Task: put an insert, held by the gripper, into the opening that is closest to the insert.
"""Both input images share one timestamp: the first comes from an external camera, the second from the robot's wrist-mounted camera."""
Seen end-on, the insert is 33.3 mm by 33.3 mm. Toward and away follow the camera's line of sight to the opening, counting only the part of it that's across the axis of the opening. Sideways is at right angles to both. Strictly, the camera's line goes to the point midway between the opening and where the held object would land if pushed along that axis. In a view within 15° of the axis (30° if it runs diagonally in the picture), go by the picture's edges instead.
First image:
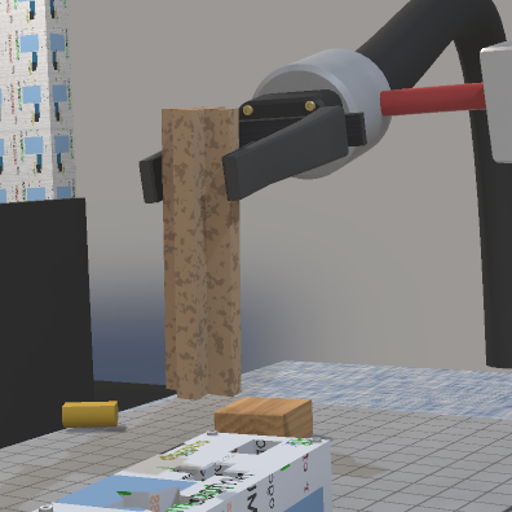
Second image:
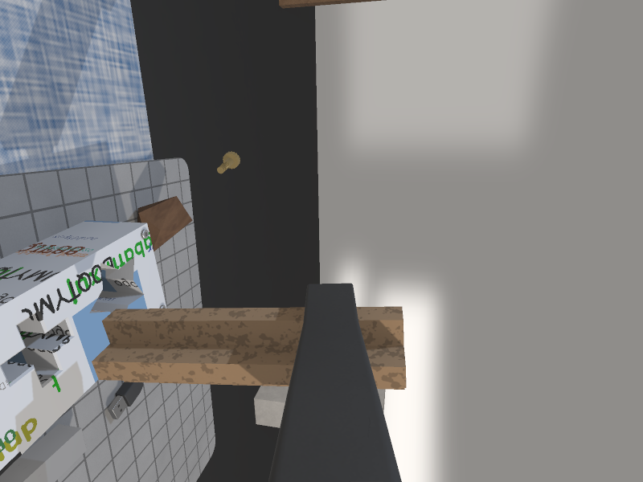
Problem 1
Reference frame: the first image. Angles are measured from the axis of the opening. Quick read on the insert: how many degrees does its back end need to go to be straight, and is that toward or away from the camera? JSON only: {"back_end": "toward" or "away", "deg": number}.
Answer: {"back_end": "away", "deg": 5}
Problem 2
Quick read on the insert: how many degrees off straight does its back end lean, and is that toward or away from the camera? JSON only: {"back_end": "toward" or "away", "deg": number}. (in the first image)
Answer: {"back_end": "toward", "deg": 5}
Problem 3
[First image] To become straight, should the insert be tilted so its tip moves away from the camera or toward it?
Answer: It should be tilted so its tip moves toward the camera.
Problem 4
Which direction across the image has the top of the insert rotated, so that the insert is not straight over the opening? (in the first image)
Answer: Right
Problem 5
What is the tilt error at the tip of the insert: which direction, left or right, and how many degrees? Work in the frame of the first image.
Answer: Left, 2°
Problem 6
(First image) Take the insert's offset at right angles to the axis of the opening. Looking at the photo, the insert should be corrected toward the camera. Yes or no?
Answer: No
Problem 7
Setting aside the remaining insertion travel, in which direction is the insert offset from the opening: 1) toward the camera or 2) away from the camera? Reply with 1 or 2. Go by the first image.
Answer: 1
